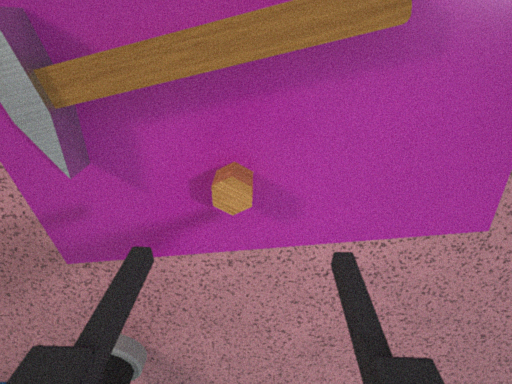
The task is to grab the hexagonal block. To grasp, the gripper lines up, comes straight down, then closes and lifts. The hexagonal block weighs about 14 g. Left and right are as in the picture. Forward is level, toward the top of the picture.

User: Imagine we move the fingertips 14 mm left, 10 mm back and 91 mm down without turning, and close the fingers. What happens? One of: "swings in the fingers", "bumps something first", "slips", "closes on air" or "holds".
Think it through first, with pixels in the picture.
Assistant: Open fingertips: (175, 188) and (292, 191)
Their height above the table: 6 mm
Way in: clear.
The fingers overlap it by 21 mm from their tips.
Width at the pads: 30 mm
Once gripped, the pads press on it head-on.
Weight: about 14 g
Center of mass: (233, 188), 7 mm horizontally from the middle of where it's gripped
The pads can hold that.
Answer: holds

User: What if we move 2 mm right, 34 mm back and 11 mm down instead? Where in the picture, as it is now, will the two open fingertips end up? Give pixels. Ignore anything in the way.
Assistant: (171, 279) and (324, 283)

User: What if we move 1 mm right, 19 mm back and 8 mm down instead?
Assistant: (165, 266) and (327, 271)

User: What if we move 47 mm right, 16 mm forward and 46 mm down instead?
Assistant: (240, 190) and (391, 193)
